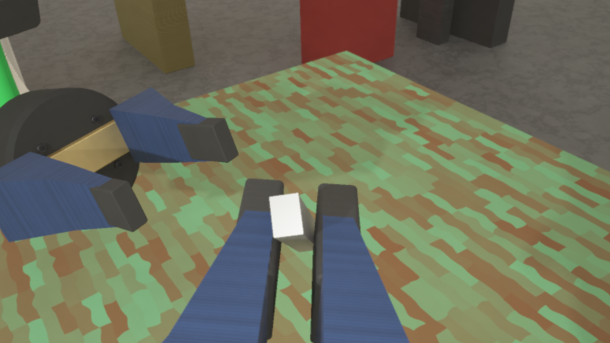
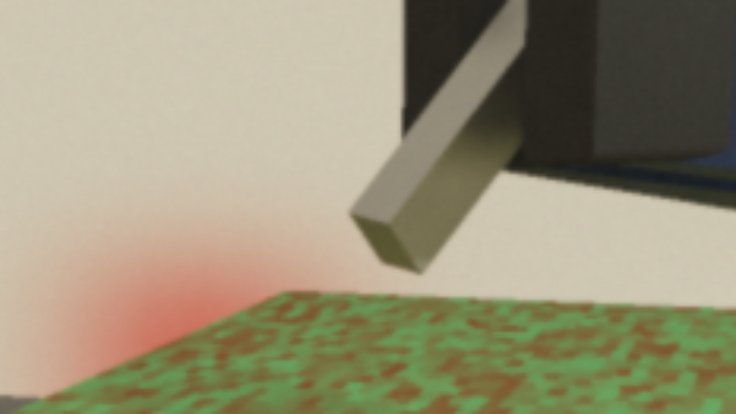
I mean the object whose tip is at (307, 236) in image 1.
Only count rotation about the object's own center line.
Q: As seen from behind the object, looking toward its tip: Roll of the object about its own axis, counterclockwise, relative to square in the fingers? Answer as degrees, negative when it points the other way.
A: +10.9
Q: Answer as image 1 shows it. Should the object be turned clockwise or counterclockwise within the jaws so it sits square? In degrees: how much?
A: 10.9° clockwise
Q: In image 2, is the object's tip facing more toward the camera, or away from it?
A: Toward
